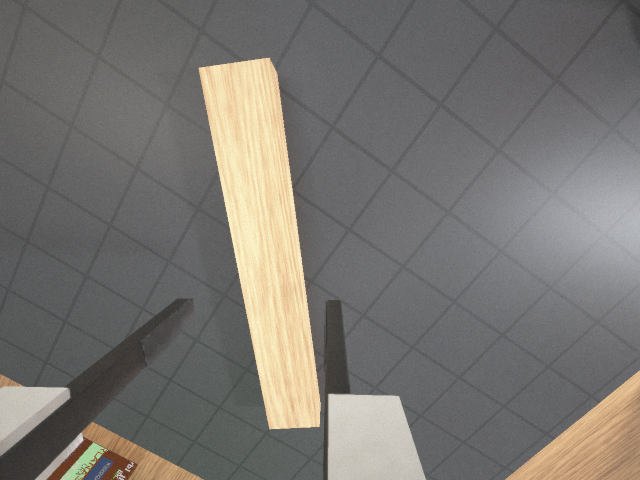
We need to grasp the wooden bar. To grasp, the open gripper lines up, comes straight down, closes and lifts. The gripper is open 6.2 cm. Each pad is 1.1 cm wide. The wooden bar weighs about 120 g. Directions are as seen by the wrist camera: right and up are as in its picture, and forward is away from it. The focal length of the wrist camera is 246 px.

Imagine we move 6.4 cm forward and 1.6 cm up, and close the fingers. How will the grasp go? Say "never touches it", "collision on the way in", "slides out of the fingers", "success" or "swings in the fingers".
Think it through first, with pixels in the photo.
Open fingertips: (238, 261) and (322, 262)
Their height above the table: 0.2 cm
Way in: clear.
The fingers overlap it by 1.8 cm from their tips.
Width at the pads: 4.0 cm
Once gripped, the pads press on it about 5° from head-on.
Weight: about 120 g
Center of mass: (272, 272), 0.5 cm horizontally from the middle of where it's gripped
The pads can hold that.
Answer: success

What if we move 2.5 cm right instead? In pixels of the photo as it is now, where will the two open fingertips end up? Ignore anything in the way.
(245, 308) and (377, 309)

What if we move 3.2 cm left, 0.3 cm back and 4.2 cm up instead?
(120, 218) and (253, 218)
